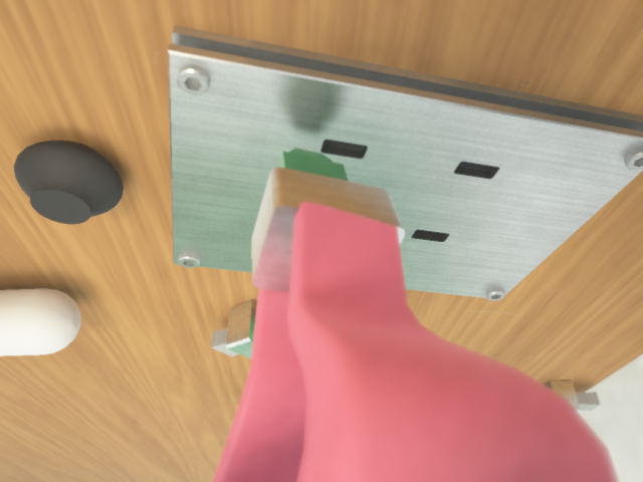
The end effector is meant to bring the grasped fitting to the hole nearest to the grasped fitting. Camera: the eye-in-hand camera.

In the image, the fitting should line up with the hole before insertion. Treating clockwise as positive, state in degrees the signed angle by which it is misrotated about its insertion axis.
+6°
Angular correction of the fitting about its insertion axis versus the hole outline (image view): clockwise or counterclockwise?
counterclockwise
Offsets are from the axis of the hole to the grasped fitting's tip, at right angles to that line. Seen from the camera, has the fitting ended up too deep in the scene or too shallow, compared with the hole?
Too shallow
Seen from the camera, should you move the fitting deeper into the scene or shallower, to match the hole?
Deeper
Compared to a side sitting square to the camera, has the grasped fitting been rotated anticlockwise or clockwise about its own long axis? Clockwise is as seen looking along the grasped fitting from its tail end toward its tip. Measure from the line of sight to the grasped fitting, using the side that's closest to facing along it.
clockwise
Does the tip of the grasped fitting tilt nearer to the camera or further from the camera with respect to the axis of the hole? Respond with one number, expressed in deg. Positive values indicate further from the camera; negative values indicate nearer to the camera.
17
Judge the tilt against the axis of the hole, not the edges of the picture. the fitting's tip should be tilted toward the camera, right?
yes
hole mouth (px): [344, 149]
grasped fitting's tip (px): [307, 155]
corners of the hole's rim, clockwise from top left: [324, 138], [368, 145], [363, 159], [319, 152]
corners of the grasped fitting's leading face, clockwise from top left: [294, 147], [322, 153], [319, 163], [291, 157]
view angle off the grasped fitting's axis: 29 deg
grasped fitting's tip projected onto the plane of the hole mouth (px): [307, 141]
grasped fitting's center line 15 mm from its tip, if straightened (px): [306, 204]
